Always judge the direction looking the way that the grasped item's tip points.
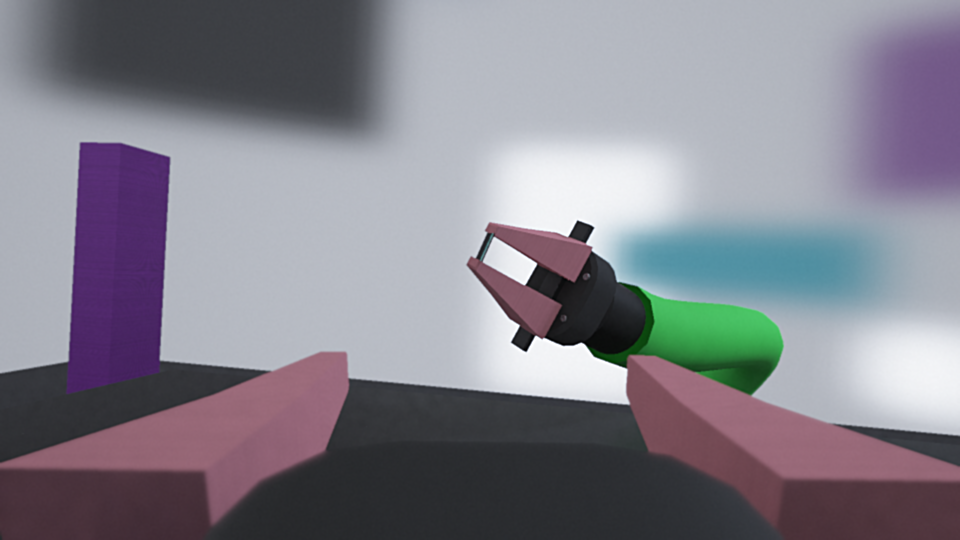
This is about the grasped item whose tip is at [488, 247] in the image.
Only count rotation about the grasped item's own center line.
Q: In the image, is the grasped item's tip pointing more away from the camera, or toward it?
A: Toward
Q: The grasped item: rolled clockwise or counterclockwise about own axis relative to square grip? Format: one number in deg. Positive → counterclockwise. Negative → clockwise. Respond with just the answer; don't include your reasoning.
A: -4
